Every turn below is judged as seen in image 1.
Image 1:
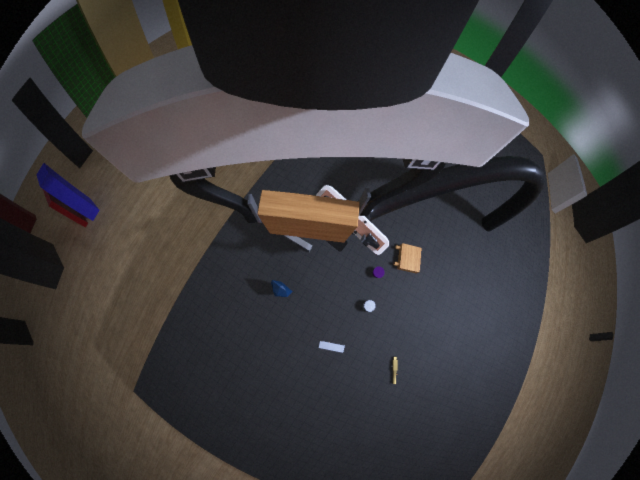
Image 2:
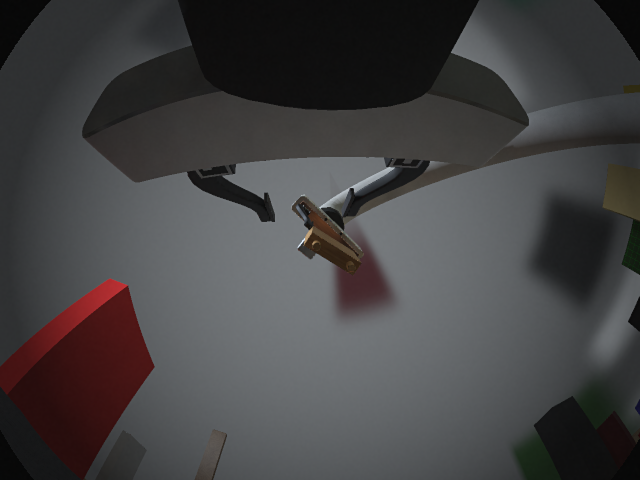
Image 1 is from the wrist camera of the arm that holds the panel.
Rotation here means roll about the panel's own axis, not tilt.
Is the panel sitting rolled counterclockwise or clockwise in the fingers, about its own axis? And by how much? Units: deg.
11 degrees clockwise

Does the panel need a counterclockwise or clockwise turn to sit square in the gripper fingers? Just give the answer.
Counterclockwise
